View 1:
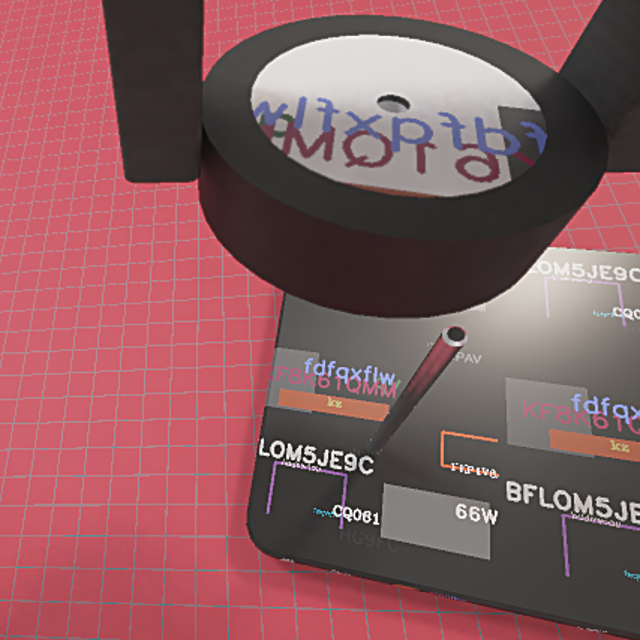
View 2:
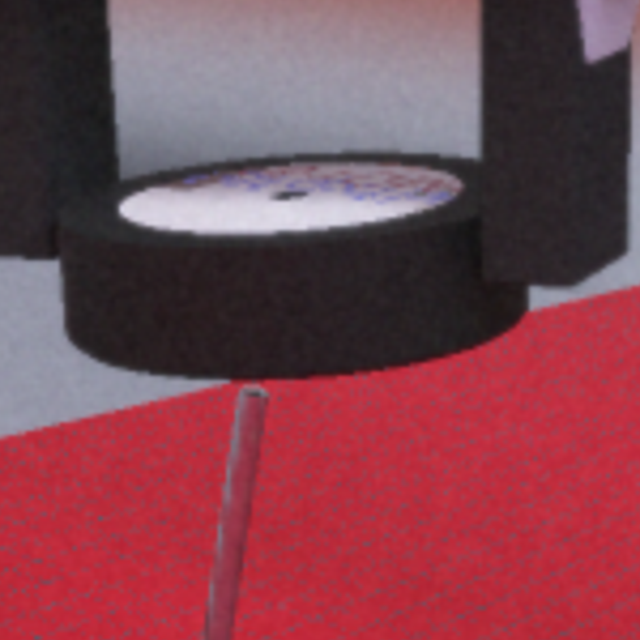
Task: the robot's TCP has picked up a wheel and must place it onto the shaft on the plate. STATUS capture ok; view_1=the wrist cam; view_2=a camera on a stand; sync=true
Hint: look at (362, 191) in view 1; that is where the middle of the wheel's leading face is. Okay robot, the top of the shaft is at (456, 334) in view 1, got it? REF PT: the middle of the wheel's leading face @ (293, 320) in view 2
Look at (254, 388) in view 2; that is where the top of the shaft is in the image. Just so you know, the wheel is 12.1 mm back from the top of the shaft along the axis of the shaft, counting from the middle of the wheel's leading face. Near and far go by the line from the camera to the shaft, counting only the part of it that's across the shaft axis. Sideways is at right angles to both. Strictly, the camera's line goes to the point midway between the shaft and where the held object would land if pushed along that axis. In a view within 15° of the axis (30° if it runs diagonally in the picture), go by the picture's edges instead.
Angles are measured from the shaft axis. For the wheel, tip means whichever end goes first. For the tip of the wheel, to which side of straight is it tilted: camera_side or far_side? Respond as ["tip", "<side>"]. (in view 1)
["tip", "camera_side"]
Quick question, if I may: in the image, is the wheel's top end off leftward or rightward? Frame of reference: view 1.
It is off 3° rightward.
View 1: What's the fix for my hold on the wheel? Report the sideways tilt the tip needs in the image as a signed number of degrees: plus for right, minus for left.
3°
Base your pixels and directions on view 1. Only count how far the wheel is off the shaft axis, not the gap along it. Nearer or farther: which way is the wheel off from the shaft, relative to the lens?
Farther
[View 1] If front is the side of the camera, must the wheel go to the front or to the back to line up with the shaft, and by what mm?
To the front, 9.0 mm.
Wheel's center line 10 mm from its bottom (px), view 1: (386, 123)
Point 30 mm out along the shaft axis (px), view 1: (572, 173)
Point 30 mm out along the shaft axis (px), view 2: (296, 111)
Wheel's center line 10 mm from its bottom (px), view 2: (289, 220)
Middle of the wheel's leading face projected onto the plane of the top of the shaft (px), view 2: (275, 437)
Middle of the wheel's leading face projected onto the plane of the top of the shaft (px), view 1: (349, 246)
